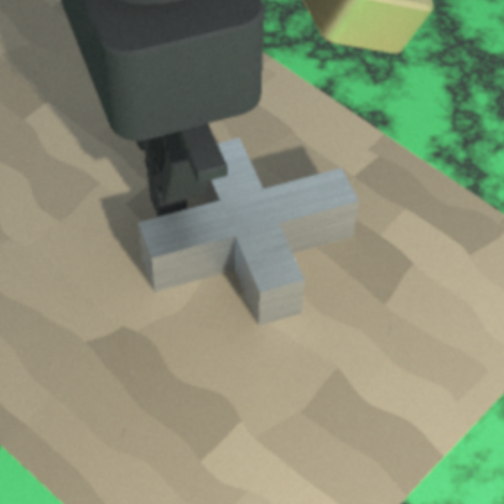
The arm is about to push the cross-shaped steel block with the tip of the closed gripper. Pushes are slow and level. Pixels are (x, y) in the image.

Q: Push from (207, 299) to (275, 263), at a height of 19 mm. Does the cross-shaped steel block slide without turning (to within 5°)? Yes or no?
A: No
